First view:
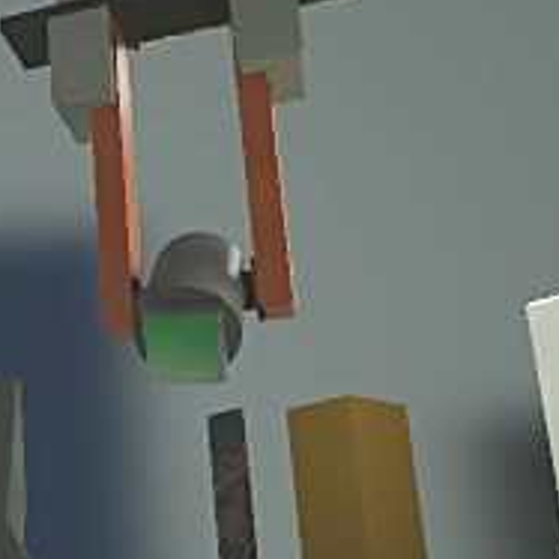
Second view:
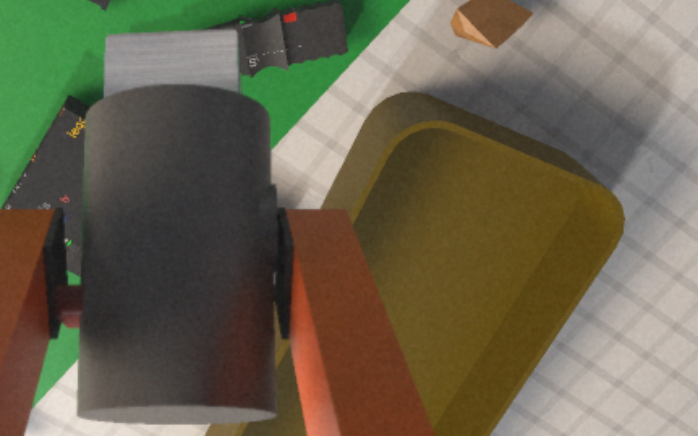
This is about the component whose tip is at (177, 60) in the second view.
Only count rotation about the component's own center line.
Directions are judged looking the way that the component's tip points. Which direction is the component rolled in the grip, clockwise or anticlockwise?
Anticlockwise
